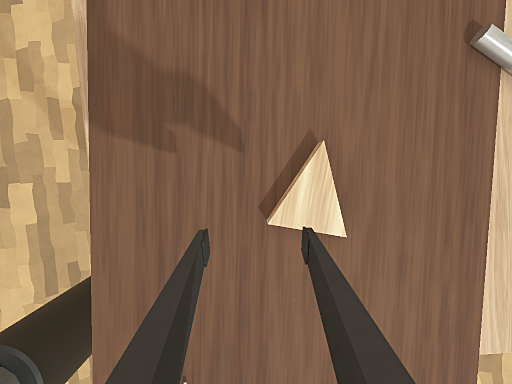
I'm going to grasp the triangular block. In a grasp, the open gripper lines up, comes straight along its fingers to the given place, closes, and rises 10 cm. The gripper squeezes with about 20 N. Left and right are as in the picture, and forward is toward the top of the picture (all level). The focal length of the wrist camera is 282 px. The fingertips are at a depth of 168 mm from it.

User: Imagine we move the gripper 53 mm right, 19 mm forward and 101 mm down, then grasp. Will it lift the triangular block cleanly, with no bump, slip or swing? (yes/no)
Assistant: no
